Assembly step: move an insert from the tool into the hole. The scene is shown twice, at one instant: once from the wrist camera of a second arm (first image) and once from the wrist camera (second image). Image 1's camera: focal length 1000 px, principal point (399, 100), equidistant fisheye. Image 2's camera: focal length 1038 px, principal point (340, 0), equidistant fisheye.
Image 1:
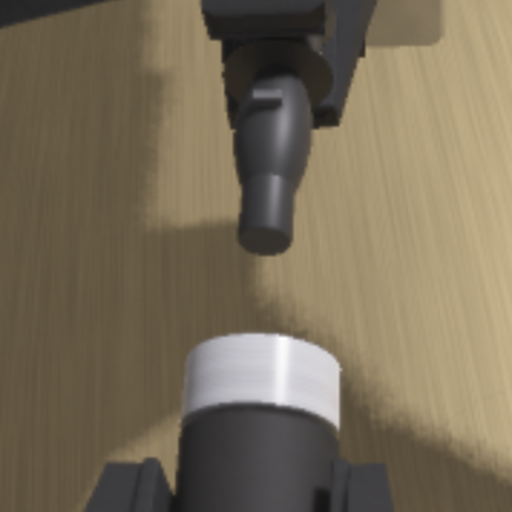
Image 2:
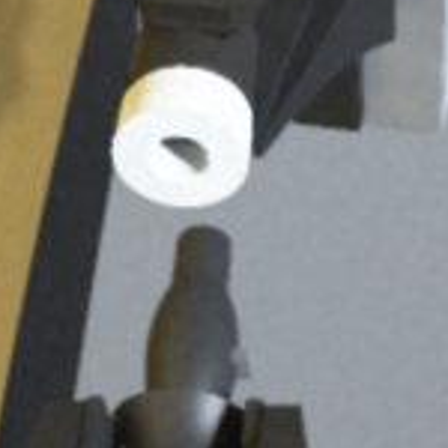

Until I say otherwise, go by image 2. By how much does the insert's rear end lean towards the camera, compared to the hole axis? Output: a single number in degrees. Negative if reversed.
0
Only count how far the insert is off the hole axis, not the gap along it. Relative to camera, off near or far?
Near
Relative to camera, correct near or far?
Far
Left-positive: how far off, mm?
-4.1 mm
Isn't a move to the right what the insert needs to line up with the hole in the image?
No
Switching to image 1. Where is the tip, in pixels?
(264, 242)
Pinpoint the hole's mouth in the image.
(263, 369)
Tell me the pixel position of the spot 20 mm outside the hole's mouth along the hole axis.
(272, 215)
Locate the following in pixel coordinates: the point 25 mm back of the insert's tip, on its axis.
(277, 74)
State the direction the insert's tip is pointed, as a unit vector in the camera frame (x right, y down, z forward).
[0.02, 0.76, -0.65]
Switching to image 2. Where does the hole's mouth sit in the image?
(179, 159)
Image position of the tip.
(204, 242)
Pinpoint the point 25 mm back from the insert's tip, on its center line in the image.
(183, 435)
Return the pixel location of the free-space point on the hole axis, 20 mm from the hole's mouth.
(160, 287)
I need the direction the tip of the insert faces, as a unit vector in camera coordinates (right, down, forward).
[-0.01, -0.57, 0.82]
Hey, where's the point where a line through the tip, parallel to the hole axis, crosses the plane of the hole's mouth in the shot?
(214, 158)
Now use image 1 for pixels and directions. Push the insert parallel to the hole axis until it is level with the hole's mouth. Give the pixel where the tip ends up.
(257, 351)
